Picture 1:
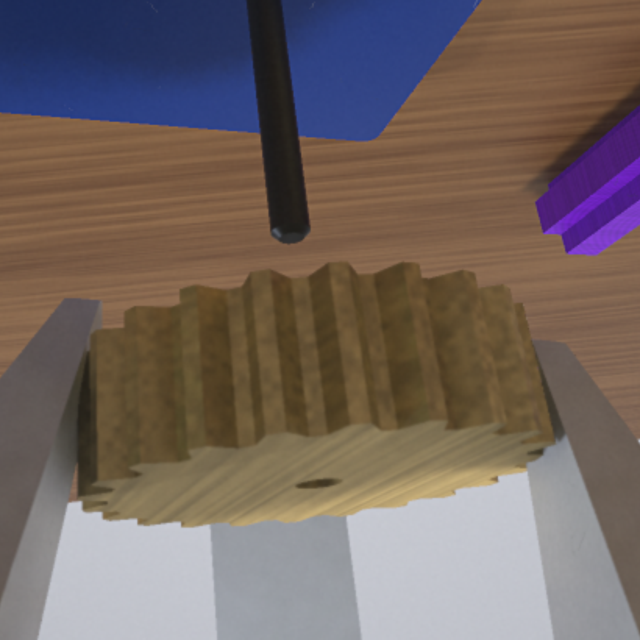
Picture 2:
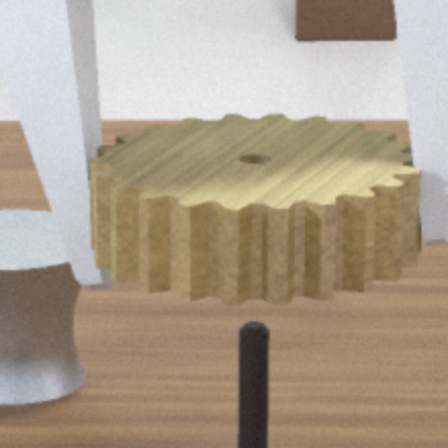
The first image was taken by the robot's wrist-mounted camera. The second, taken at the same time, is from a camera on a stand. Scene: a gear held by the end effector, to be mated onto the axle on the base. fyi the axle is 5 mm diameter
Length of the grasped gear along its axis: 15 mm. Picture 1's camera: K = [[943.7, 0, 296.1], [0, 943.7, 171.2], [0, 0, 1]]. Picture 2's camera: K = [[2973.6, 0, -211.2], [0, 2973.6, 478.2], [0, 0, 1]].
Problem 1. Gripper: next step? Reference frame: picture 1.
Move the gear 2.6 mm nearer to the camera. Then push it straight on.
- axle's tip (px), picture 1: [291, 238]
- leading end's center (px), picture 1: [303, 350]
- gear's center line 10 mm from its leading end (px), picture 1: [313, 434]
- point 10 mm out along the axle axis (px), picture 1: [300, 314]
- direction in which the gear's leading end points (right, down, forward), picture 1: [-0.11, -0.87, 0.47]
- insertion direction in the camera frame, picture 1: [-0.11, -0.87, 0.47]
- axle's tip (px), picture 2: [254, 324]
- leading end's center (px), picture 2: [254, 251]
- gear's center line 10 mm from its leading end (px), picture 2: [255, 191]
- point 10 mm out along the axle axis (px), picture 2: [254, 266]
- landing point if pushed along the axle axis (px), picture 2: [253, 330]
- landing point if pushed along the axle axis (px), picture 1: [291, 246]
